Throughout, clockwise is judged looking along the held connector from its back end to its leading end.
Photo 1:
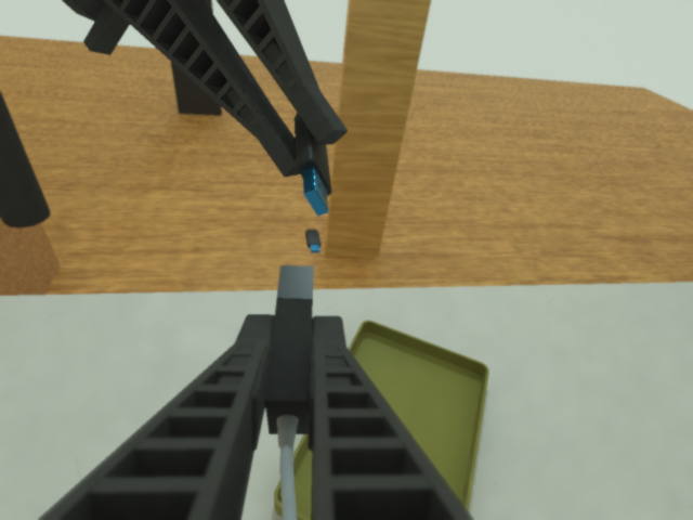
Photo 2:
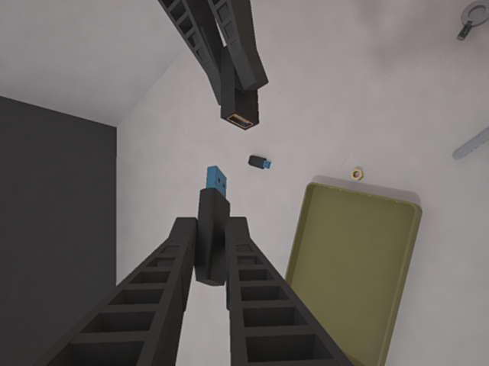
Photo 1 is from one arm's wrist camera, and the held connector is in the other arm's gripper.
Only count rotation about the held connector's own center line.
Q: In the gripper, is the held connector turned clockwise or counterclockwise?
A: counterclockwise
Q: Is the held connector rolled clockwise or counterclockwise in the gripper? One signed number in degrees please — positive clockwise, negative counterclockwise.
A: -22
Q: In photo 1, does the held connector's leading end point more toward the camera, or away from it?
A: toward
